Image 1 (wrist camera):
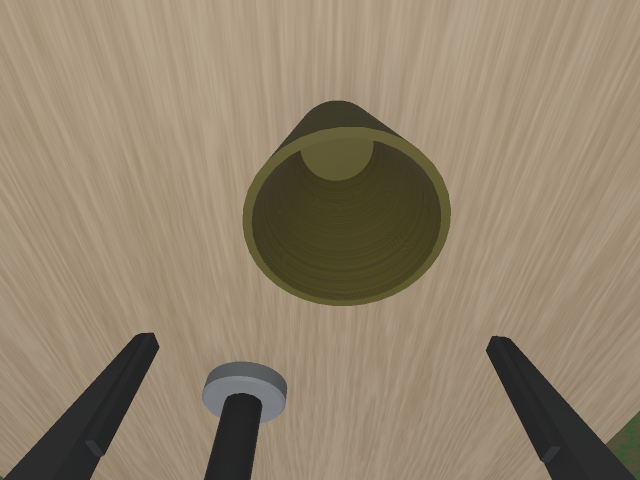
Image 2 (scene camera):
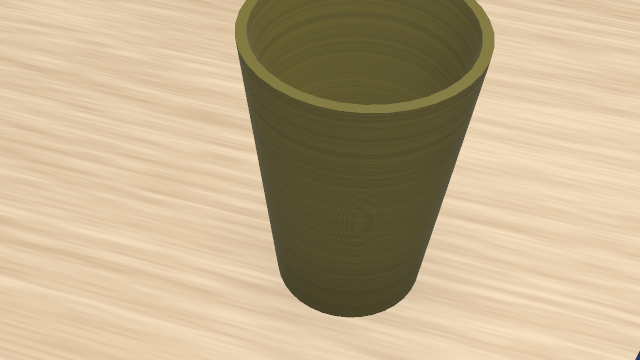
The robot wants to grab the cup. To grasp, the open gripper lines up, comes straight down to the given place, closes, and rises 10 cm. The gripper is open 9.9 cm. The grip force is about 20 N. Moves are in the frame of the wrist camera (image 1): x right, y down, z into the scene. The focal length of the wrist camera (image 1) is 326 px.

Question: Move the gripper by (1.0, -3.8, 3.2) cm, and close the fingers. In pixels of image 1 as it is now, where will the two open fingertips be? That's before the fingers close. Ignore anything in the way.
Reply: (221, 219) and (471, 221)

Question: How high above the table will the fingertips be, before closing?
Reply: 10.2 cm

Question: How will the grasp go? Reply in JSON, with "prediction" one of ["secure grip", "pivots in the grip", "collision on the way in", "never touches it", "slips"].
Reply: {"prediction": "secure grip"}
